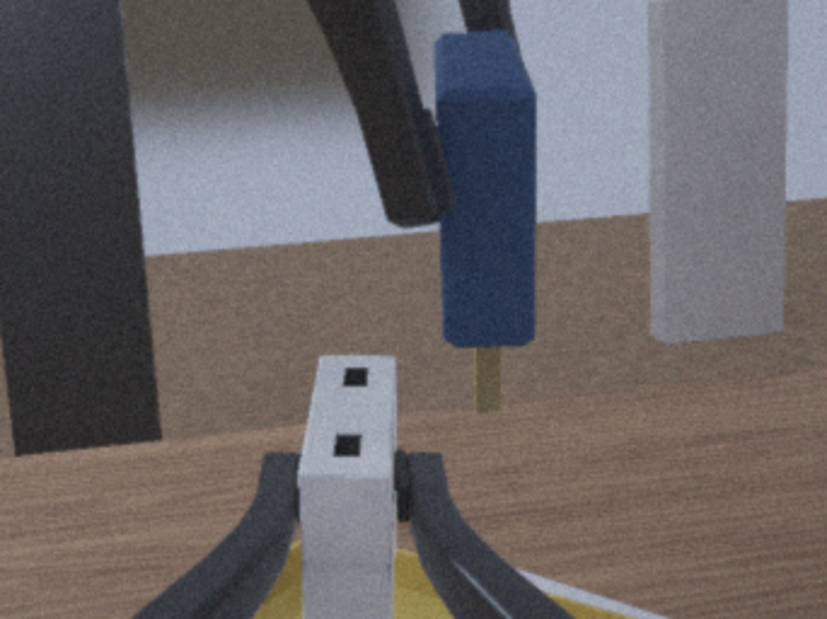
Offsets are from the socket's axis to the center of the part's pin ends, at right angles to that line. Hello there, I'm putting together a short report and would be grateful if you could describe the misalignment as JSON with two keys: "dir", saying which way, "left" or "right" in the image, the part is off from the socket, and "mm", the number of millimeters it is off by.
{"dir": "right", "mm": 22.9}

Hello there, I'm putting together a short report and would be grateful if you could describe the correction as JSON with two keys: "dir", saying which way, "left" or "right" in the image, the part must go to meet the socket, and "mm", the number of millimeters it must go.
{"dir": "left", "mm": 22.9}

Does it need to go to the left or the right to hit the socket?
left

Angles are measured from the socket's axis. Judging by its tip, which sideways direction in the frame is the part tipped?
Right

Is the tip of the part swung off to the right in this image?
Yes.

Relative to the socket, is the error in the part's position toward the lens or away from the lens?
Away from the lens

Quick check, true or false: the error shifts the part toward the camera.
False

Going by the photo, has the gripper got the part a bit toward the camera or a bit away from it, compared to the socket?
A bit away from the camera, 4.0 mm.

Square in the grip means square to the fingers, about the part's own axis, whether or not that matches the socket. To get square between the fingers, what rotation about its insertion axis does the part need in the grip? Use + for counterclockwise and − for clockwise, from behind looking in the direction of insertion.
-17°

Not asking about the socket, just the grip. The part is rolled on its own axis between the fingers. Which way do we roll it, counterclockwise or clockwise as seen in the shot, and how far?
Clockwise, 17°

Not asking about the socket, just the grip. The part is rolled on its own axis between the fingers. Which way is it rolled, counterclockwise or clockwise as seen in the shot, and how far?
Counterclockwise, 17°
